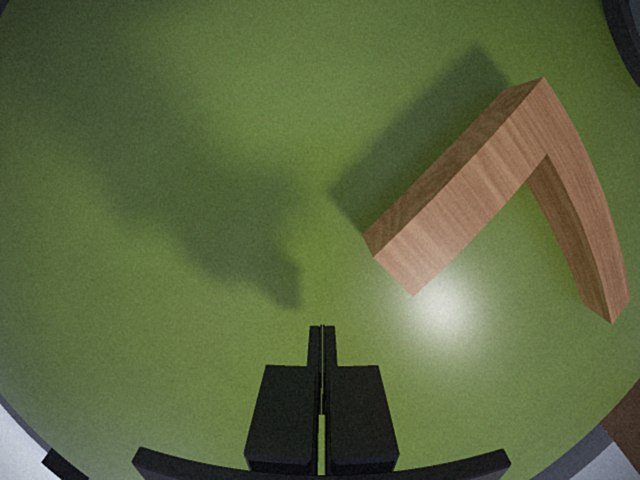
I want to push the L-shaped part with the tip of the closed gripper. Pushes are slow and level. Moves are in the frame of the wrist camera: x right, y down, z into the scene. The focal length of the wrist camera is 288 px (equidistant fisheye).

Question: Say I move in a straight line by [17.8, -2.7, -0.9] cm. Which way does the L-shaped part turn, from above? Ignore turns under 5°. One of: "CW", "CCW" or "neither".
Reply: CCW

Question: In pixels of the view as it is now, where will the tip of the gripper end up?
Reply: [624, 265]

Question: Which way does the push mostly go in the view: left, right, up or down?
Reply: right

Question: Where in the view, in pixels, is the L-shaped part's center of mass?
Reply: [547, 213]
